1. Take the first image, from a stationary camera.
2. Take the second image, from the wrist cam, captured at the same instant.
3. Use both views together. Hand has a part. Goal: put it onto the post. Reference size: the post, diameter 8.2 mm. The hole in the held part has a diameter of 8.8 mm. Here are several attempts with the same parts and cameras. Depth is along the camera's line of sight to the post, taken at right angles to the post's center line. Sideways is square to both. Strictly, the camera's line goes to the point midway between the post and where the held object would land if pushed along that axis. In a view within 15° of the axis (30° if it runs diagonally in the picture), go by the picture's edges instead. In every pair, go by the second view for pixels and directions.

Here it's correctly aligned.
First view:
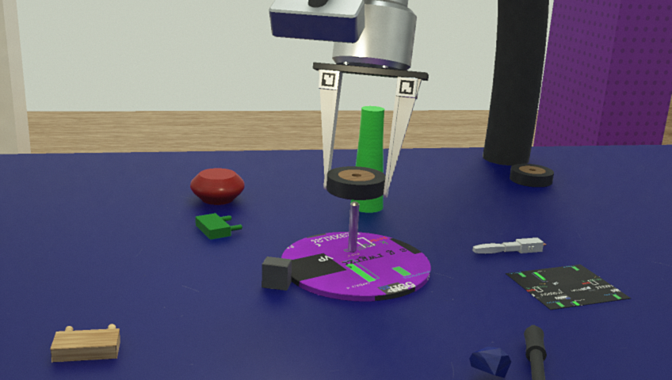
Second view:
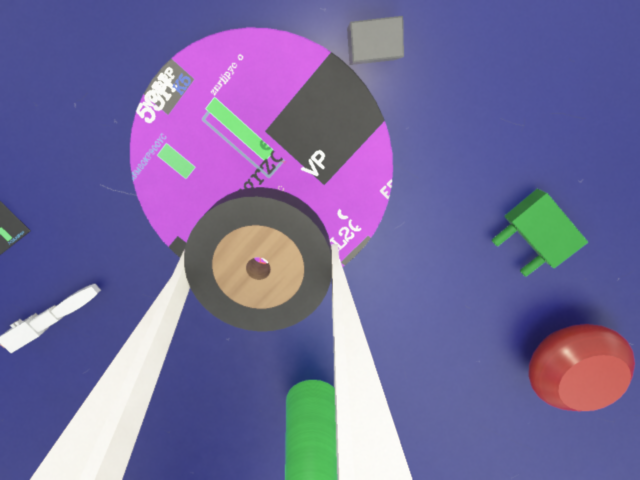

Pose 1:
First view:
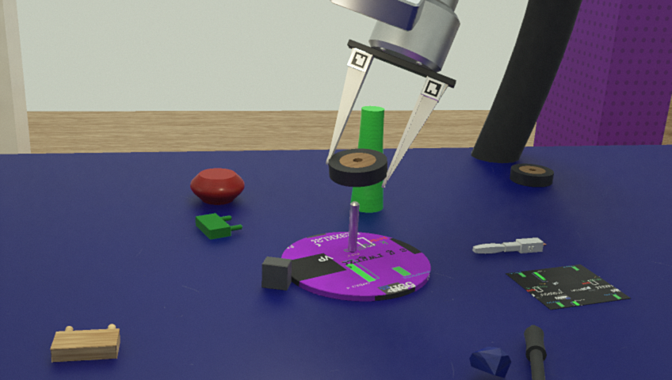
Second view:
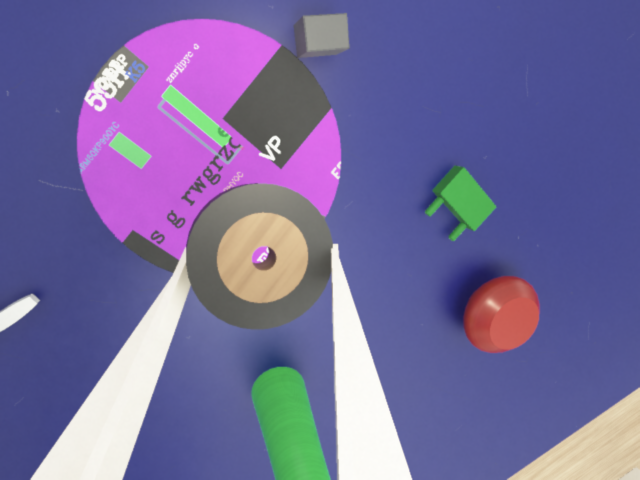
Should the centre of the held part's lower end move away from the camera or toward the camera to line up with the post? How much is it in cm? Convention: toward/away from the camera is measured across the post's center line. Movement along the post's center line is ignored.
Toward, 0.91 cm

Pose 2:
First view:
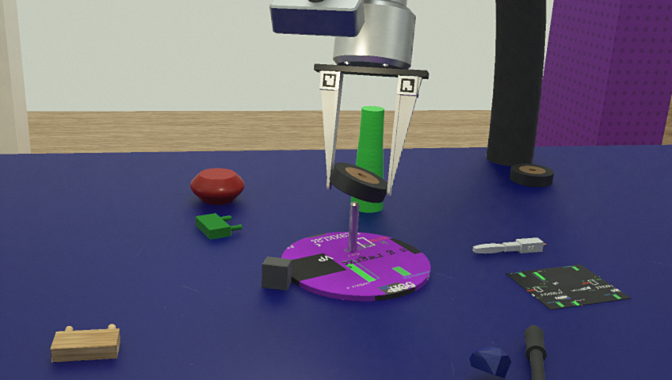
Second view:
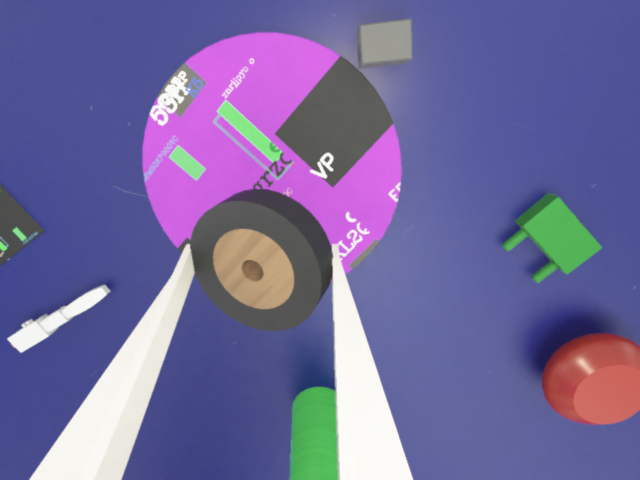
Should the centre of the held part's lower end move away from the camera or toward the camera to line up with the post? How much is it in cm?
Toward, 0.12 cm

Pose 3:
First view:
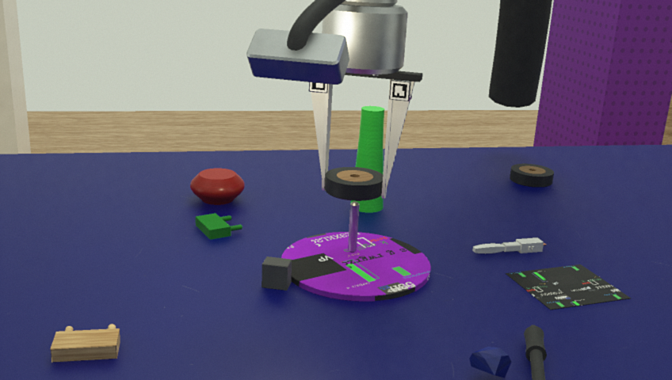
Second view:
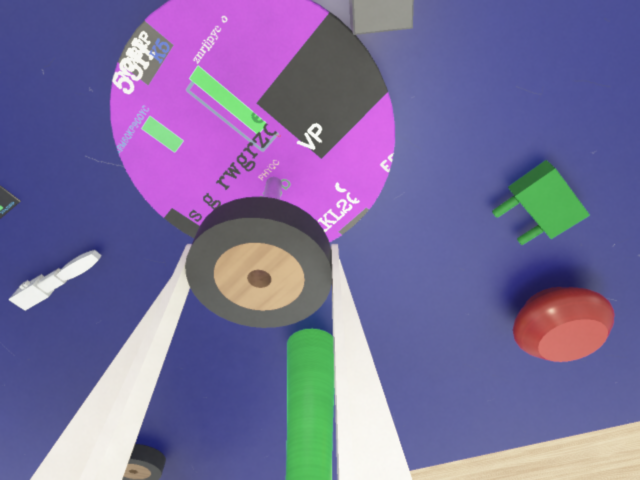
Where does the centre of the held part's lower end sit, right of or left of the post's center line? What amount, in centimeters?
Right, 0.14 cm
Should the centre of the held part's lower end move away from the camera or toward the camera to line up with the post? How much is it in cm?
Away, 0.04 cm
